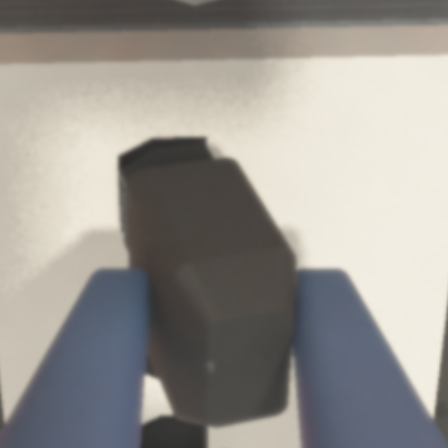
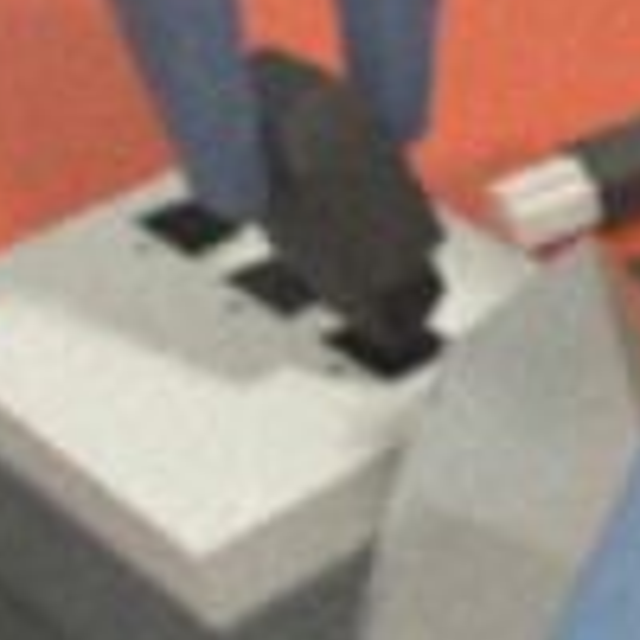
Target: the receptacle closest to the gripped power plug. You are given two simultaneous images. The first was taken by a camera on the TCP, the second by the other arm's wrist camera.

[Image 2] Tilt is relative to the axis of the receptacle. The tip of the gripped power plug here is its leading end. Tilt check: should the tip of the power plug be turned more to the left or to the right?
left
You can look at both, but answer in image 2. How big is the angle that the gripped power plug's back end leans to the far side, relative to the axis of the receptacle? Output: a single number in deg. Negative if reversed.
-3
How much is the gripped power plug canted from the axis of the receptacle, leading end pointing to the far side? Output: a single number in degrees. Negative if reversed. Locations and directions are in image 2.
3
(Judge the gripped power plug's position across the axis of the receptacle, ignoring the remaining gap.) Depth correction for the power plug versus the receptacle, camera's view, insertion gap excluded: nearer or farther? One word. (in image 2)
farther
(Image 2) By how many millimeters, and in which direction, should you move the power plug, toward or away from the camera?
2.5 mm away from the camera
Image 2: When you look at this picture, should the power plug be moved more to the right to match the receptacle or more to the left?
left
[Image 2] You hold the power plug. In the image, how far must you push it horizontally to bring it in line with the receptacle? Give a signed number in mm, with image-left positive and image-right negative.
+1.5 mm
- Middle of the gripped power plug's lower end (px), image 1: (162, 199)
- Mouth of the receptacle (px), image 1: (163, 193)
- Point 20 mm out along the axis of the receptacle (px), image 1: (166, 270)
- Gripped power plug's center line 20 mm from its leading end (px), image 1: (208, 288)
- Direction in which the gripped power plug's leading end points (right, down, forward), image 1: [-0.30, -0.60, 0.75]
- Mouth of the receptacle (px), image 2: (389, 343)
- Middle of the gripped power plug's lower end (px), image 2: (393, 303)
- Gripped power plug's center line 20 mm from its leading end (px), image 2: (324, 182)
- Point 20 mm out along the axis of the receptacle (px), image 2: (361, 208)
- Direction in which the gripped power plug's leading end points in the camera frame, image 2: [0.29, 0.69, 0.66]
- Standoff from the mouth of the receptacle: 7.2 mm
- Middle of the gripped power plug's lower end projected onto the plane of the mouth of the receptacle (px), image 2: (403, 351)
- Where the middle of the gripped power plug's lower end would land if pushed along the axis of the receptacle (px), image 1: (162, 174)
